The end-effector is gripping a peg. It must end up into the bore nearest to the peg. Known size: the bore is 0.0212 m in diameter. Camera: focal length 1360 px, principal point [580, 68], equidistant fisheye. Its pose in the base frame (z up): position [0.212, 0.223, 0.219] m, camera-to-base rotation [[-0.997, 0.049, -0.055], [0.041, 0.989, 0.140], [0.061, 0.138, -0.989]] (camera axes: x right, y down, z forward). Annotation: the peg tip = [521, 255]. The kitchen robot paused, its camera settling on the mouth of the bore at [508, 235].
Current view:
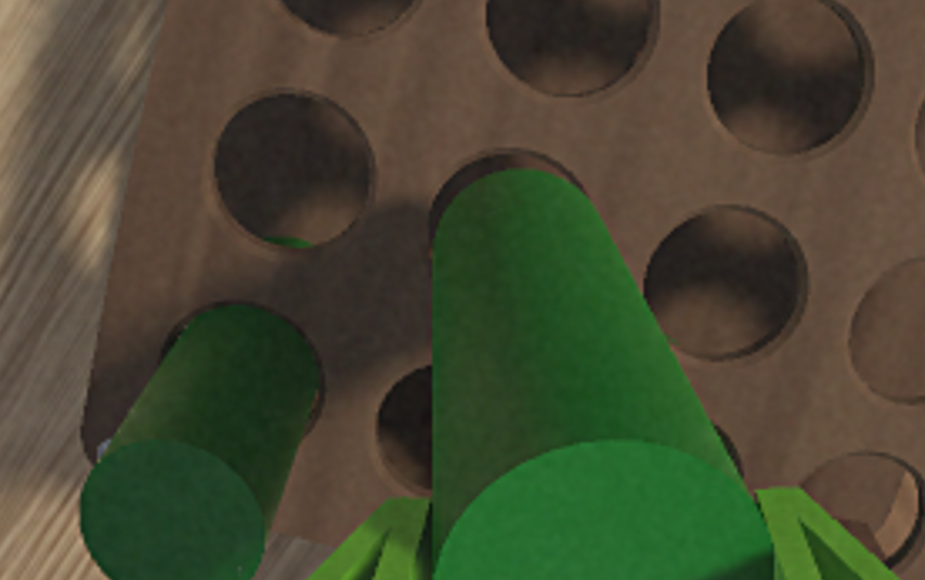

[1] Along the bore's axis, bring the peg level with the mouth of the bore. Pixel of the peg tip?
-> [518, 216]

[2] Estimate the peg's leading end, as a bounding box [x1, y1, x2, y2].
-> [433, 168, 608, 338]

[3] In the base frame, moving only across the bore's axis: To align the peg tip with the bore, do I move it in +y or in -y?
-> +y

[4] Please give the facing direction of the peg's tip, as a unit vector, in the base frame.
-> [0.04, 0.02, -1.00]

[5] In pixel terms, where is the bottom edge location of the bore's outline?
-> [509, 312]

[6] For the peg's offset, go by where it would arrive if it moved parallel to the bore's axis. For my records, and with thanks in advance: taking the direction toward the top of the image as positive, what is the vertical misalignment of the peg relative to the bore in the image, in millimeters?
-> +2.5 mm

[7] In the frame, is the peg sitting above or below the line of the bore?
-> Above

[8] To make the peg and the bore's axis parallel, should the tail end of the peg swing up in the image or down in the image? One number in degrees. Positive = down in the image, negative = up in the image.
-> 1

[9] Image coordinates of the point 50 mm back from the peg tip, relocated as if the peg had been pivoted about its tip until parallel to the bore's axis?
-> [532, 422]

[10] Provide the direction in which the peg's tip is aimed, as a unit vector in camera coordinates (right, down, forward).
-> [-0.10, -0.11, 0.99]

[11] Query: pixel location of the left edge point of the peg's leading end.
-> [433, 256]

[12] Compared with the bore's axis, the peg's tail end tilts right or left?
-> Right

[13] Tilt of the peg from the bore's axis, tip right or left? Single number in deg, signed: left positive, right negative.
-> 2

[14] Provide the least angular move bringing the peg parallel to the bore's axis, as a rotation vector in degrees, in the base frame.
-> [-1, 2, 0]

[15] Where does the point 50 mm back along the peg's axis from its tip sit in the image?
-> [559, 408]

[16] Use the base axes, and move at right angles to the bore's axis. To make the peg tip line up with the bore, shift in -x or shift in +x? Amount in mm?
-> +x, 1.5 mm
